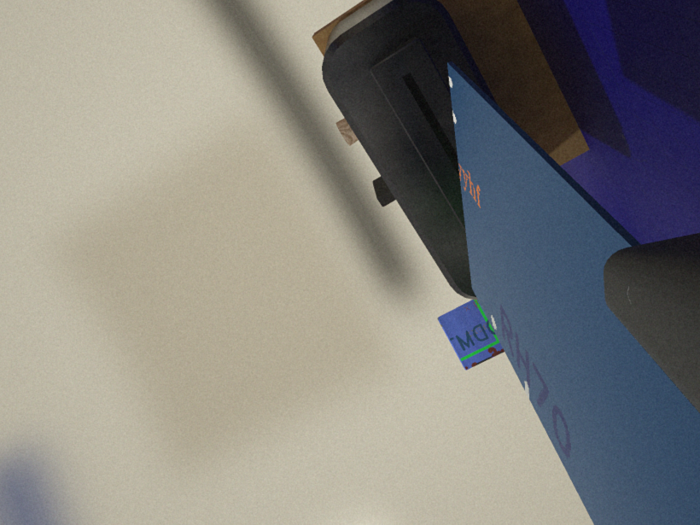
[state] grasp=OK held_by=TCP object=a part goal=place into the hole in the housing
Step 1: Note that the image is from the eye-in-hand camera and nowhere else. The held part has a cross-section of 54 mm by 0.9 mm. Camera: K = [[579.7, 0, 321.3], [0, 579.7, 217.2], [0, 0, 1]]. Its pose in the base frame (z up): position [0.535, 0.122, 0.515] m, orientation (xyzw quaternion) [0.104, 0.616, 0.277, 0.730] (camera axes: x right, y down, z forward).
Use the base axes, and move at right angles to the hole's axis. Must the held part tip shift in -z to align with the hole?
Yes

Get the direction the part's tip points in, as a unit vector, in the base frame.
[0.95, -0.31, 0.02]

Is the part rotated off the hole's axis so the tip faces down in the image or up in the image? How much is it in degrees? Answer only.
9.1° up

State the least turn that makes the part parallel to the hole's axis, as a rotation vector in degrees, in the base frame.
[0, 1, 11]

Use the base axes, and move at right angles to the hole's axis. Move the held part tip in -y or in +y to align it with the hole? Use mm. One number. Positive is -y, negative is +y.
-7.1

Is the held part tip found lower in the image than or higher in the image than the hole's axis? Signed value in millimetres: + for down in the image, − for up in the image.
-4.8

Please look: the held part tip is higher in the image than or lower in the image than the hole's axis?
Higher

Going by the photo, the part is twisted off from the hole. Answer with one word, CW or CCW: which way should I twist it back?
CCW

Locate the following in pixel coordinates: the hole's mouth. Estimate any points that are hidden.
(458, 166)

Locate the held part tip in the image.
(462, 187)

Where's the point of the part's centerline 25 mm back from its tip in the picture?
(507, 255)

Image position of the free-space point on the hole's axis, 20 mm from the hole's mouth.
(475, 190)

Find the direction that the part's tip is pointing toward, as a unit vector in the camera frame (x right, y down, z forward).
[-0.09, -0.51, 0.86]

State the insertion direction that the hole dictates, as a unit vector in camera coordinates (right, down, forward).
[0.03, -0.37, 0.93]

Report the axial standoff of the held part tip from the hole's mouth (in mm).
32.1

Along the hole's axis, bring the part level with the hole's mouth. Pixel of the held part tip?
(438, 147)

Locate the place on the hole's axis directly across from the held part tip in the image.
(487, 209)
